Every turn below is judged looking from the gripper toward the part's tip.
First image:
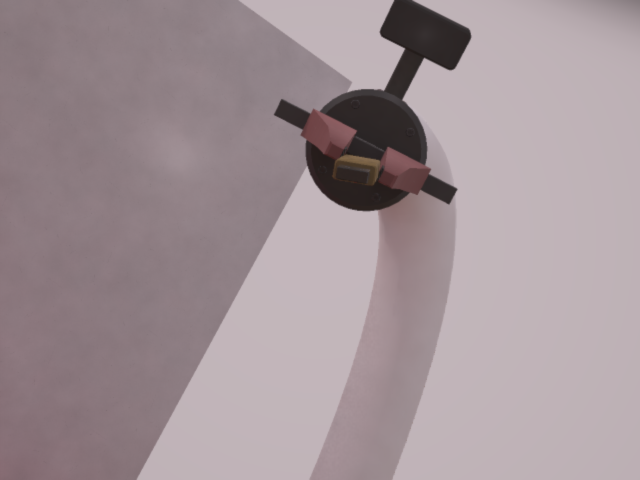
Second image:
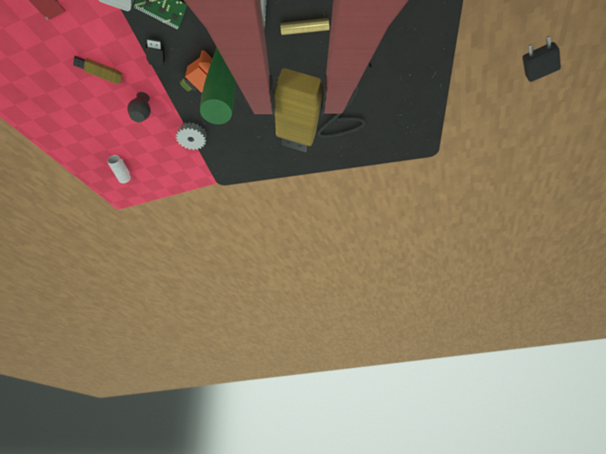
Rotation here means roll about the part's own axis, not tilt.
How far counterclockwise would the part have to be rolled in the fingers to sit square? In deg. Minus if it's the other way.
17.2
